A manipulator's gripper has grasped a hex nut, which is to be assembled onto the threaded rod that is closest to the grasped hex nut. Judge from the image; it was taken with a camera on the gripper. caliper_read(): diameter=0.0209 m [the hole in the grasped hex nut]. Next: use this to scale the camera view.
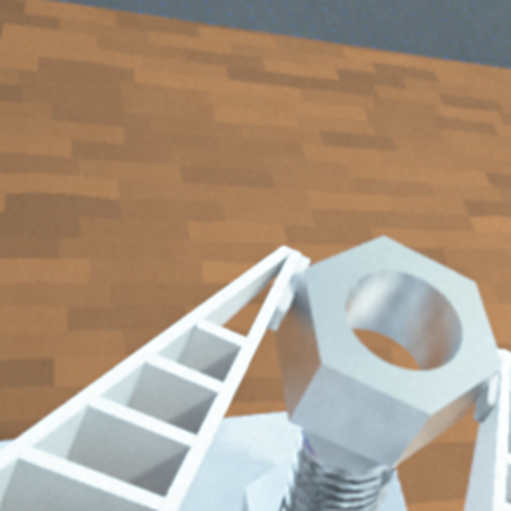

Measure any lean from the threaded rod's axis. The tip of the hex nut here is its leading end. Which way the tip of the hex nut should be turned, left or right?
It should be turned to the right.
